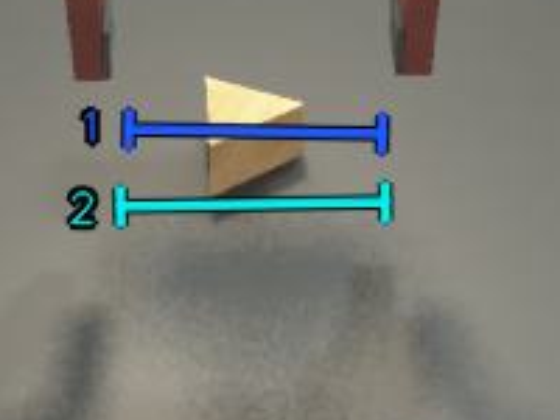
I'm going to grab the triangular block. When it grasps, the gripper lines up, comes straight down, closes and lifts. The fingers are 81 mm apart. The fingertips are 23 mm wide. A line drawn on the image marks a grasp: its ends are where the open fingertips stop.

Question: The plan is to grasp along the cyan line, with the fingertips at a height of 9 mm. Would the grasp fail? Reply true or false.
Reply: true
